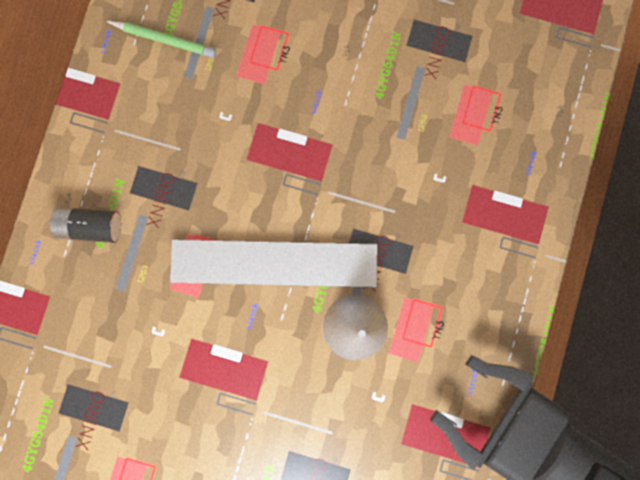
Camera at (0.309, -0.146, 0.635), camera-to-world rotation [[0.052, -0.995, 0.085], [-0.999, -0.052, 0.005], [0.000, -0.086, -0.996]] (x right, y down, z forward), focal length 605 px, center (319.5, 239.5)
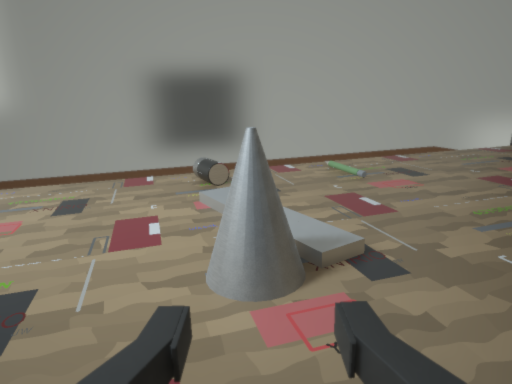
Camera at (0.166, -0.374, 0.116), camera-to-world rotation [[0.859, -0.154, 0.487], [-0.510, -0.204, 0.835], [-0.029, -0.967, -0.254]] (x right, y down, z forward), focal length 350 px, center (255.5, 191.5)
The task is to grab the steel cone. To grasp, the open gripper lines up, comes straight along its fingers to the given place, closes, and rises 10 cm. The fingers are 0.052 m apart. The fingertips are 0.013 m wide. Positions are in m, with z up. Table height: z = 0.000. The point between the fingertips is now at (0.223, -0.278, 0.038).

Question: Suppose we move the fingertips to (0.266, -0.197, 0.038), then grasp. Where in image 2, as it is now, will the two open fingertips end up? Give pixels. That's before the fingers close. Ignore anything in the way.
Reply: (211, 231) and (295, 229)

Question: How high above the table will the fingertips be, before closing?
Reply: 0.038 m

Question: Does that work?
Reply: No.

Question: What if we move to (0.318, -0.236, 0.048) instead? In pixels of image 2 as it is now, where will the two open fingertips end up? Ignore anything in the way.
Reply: (317, 217) and (406, 215)
